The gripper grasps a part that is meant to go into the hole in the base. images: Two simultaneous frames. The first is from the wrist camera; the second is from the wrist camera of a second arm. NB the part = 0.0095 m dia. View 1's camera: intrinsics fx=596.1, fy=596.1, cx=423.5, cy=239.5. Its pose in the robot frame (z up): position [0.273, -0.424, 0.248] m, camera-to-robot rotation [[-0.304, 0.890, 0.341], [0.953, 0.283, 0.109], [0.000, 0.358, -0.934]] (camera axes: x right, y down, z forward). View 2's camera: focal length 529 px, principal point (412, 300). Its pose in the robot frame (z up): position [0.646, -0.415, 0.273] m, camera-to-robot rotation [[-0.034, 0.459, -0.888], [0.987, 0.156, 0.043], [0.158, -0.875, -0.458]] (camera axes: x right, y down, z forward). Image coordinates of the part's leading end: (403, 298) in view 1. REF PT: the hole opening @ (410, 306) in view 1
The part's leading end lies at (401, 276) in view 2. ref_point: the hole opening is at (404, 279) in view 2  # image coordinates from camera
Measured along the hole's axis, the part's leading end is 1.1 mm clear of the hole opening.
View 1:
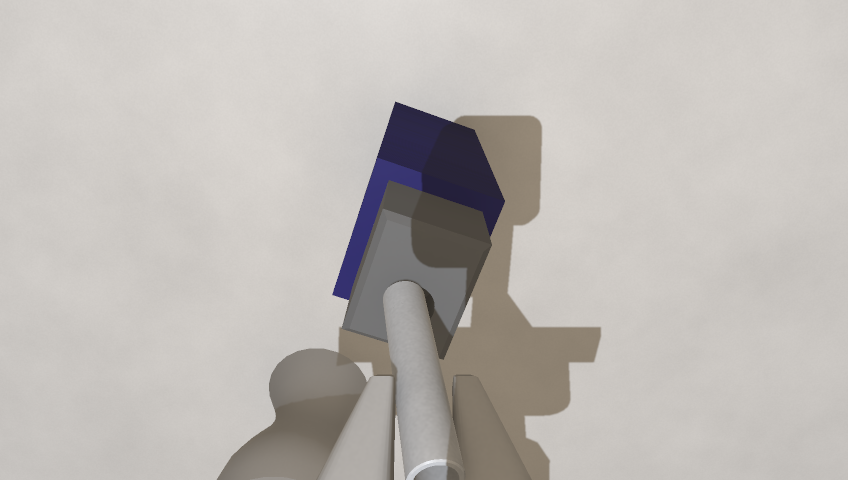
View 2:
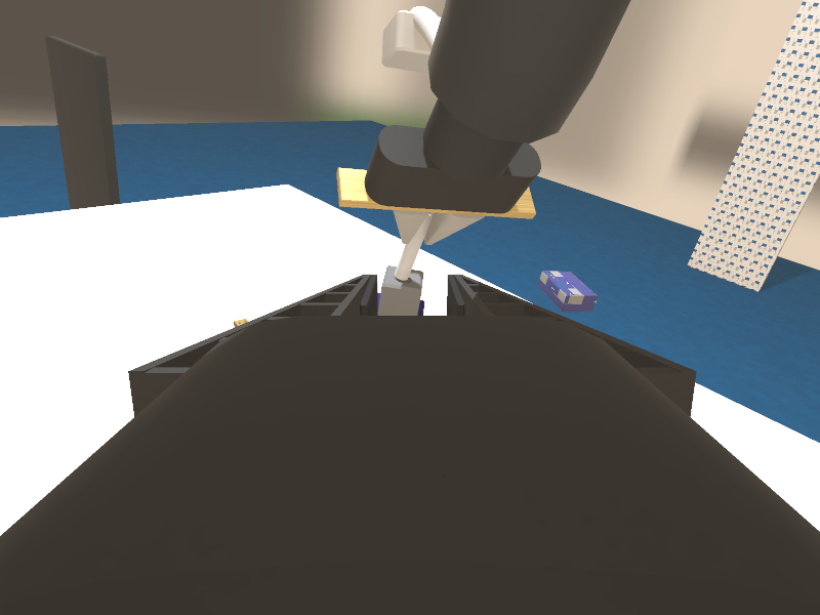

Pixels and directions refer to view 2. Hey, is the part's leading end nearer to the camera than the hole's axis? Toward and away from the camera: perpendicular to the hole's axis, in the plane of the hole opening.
No
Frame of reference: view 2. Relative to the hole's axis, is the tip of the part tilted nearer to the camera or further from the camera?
Further
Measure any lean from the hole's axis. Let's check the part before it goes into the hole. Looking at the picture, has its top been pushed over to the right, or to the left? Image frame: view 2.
Right
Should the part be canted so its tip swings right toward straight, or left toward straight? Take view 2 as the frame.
Right
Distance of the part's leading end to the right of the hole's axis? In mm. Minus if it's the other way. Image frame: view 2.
-2.3
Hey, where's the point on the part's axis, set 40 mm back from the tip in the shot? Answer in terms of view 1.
(428, 436)
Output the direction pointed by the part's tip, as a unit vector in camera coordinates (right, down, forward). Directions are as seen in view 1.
[-0.13, -0.50, 0.86]
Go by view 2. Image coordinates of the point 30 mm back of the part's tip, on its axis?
(416, 237)
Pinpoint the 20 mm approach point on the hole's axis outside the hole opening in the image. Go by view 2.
(408, 251)
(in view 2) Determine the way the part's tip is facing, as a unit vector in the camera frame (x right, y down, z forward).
[-0.32, 0.78, 0.54]
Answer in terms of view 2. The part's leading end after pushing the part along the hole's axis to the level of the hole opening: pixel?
(400, 277)
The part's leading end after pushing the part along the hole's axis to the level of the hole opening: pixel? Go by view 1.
(403, 296)
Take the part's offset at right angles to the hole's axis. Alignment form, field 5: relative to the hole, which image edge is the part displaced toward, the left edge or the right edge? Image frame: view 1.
Left edge
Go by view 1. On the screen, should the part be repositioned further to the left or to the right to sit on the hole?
It should be repositioned further to the right.
